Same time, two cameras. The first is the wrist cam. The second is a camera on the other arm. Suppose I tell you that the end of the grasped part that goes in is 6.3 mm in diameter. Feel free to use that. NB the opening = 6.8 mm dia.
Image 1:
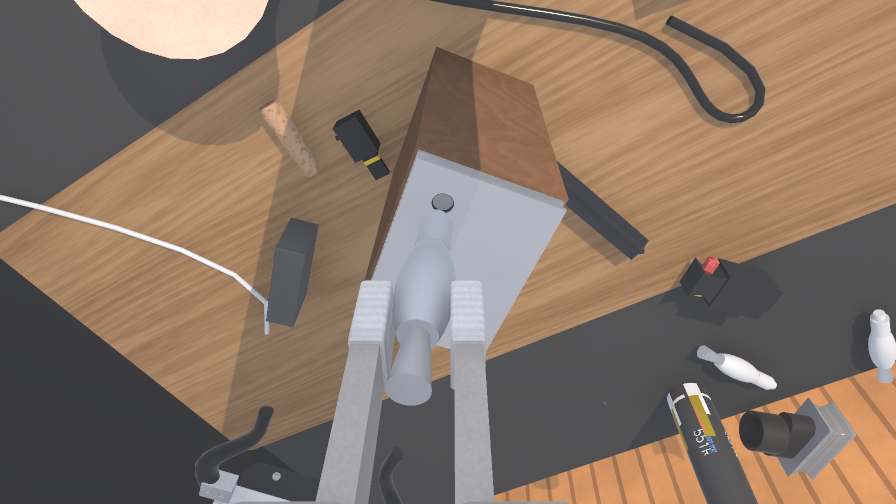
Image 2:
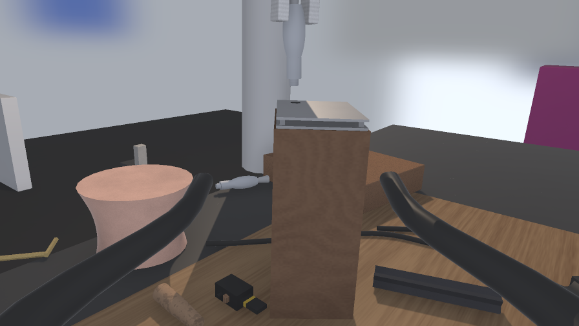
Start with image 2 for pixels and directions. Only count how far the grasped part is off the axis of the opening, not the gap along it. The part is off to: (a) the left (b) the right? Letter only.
a

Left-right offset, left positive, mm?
1.6 mm

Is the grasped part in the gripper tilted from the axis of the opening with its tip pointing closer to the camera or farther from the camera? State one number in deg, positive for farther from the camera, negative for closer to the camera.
1

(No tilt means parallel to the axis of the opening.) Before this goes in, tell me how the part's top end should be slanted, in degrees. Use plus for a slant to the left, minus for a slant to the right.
-2°

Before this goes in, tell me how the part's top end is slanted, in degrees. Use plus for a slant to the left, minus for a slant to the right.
+2°

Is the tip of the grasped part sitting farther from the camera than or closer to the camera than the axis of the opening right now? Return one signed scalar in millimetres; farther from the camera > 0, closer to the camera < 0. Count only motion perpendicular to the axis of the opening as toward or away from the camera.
0.9

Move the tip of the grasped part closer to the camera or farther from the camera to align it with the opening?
Closer

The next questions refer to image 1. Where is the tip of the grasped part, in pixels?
(437, 217)

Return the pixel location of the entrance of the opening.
(442, 203)

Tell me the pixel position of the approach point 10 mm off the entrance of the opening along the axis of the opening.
(441, 219)

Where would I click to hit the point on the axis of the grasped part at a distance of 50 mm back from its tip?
(418, 328)

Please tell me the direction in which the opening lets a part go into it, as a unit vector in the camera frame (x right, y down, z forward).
[0.03, -0.57, 0.82]

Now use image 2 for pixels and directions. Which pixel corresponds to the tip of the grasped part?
(293, 85)

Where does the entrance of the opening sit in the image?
(295, 102)

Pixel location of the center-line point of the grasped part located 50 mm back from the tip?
(294, 8)

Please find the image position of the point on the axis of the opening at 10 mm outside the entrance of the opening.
(296, 88)

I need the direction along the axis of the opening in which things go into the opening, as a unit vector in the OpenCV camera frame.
[-0.03, 0.96, 0.29]

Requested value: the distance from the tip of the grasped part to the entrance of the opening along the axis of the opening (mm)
11.6 mm

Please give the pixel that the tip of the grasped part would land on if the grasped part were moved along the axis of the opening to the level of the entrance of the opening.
(293, 102)

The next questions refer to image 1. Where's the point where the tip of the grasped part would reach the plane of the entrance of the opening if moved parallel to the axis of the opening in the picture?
(439, 199)

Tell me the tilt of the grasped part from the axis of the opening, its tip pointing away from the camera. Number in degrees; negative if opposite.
0

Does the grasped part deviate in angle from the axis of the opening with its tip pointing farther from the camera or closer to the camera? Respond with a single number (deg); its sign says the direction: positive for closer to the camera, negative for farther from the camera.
0
